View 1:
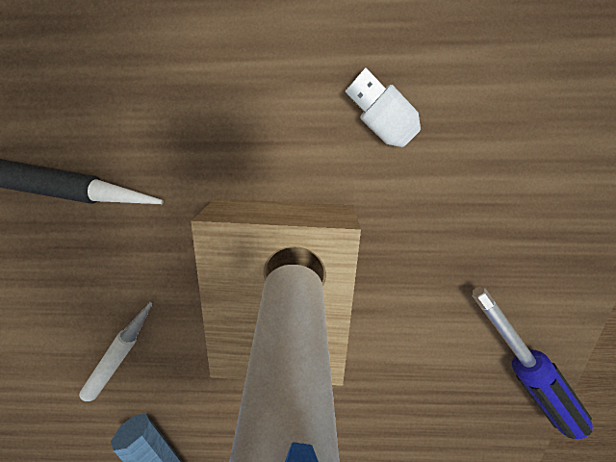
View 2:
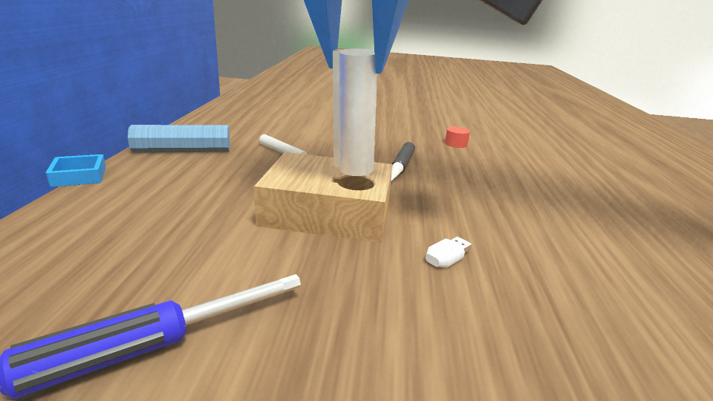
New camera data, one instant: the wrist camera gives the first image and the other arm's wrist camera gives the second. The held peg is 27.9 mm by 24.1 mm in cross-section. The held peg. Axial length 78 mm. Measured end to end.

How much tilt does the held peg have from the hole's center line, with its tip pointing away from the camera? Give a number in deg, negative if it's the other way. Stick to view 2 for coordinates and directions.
3

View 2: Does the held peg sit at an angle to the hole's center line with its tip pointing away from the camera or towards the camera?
Away

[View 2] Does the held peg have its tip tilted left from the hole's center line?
No

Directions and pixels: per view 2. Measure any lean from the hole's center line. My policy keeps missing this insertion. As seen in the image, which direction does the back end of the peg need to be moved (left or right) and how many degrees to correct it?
Right, 3 degrees

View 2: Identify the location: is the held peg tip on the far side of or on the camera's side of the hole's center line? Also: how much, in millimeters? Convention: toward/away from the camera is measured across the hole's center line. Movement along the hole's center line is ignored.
0.2 mm to the camera's side

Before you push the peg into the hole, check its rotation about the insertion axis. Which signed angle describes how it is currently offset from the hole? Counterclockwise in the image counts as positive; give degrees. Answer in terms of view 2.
-13°
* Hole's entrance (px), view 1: (294, 274)
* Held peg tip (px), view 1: (293, 289)
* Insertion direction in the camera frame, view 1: [0.04, -0.40, 0.92]
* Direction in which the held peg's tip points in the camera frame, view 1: [-0.01, -0.44, 0.90]
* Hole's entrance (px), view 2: (356, 182)
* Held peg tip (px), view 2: (356, 168)
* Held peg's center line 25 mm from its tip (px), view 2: (356, 134)
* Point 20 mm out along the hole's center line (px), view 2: (358, 155)
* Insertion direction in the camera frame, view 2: [-0.07, 0.90, 0.44]
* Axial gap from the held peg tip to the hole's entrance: 10.4 mm
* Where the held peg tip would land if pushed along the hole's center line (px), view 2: (355, 182)
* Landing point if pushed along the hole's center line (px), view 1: (295, 275)

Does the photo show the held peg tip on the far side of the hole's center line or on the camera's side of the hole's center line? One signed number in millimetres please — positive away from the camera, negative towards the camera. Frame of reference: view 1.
0.5
